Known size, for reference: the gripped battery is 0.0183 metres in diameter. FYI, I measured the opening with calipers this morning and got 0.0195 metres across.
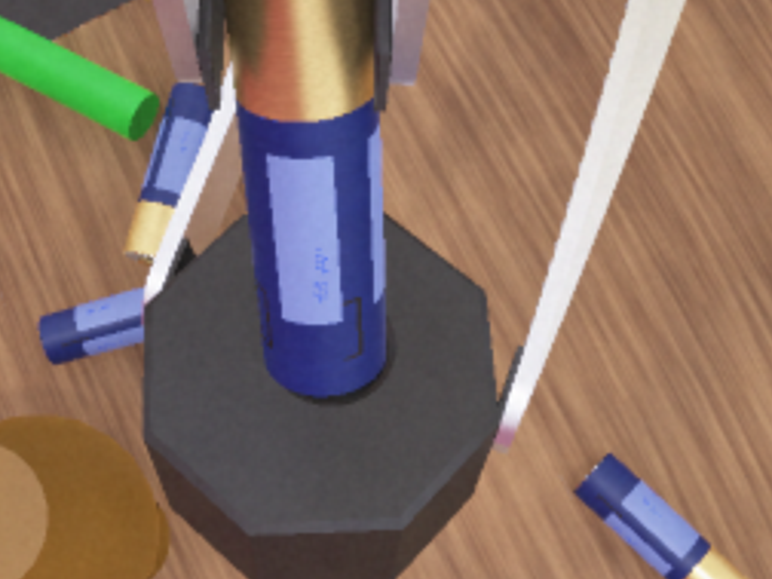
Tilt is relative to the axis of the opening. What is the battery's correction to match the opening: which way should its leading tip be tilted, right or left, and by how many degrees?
Left, 3 degrees

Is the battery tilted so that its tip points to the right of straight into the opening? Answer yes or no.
yes

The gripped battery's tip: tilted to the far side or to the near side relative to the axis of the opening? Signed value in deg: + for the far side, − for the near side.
-24

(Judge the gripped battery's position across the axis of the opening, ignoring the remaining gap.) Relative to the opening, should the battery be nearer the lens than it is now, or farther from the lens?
Farther

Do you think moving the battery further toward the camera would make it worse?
Yes
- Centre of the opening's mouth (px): (330, 345)
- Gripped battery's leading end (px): (325, 355)
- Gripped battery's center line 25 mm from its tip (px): (315, 219)
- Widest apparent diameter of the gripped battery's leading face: 122 px
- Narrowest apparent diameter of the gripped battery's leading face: 82 px
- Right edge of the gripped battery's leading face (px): (386, 353)
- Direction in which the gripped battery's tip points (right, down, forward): [0.07, 0.75, 0.66]
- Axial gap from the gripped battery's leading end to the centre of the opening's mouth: 21 mm
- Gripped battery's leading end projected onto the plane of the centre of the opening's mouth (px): (325, 407)
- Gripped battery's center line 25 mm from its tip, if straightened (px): (325, 277)
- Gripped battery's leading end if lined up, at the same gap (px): (331, 287)
